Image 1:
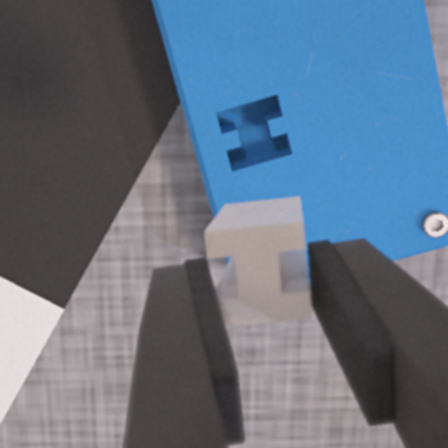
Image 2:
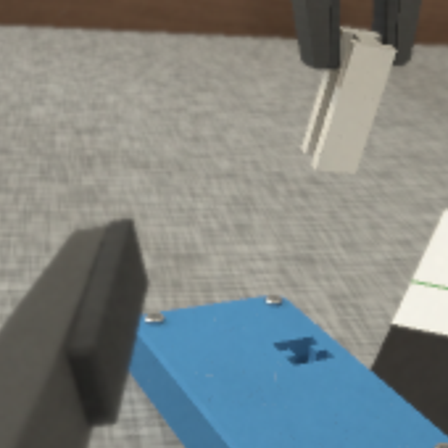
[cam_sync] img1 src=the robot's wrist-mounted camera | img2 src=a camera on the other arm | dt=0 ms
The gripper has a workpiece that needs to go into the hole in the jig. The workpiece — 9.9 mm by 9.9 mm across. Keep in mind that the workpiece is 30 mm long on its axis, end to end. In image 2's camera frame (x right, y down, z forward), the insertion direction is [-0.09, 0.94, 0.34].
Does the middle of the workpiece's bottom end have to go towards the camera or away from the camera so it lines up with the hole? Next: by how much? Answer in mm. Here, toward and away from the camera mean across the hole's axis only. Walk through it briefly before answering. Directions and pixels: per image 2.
Image 2: leading end at [328, 161], hole at [303, 350]
Image 1: leading end at [265, 237], hole at [254, 133]
Let g be the gap along the axis, d the offset away from image 2's camera, and s the offset to the right in image 2
s ≈ 1.2 mm
In image 2 it looks 42.5 mm out along the axis: 0.88 g + 0.47 d = 42.5
In image 1 it looks -4.5 mm across the axis (right is positive): -0.69 d - 0.73 s = -4.5
Solving: g = 45.5 mm, d = 5.3 mm
=> 5.3 mm towards

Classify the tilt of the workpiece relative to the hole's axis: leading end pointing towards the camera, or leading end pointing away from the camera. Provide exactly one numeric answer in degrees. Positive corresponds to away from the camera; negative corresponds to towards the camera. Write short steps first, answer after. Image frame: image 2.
If it were straight, the workpiece would be seen about 73° from end-on
It's seen about 66° from end-on
Its rear end leans 73 - 66 = 7° towards the camera, so its leading end points away from the camera
=> 7

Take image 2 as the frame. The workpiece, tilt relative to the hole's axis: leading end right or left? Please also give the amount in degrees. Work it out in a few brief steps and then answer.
Leading end at [328, 161]
20 mm back along its center line: [353, 80]
If it were straight, that would be at [337, 73]
The difference has a component of 16.8 px right
At about 4.61 px/mm, that's 16.8 / 4.61 = 3.6 mm
Its rear end leans asin(3.6 / 20) = 10° that way, so its leading end points left
=> 10° left

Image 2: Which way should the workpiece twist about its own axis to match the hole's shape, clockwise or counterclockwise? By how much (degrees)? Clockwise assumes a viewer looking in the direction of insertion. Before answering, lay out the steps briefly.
Across its leading end, its midline runs from [308, 159] to [347, 163]
Matched to the hole, that would run from [309, 161] to [346, 161]
So it's rolled about 9° clockwise
=> 9° counterclockwise
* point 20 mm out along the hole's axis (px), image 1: [266, 159]
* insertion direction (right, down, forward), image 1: [0.05, -0.36, 0.93]
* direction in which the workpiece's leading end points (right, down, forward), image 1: [0.19, -0.18, 0.97]
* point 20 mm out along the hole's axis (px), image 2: [311, 272]
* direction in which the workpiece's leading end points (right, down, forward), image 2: [-0.26, 0.85, 0.46]
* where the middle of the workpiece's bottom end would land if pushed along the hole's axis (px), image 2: [309, 340]
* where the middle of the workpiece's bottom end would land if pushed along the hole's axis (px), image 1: [238, 160]
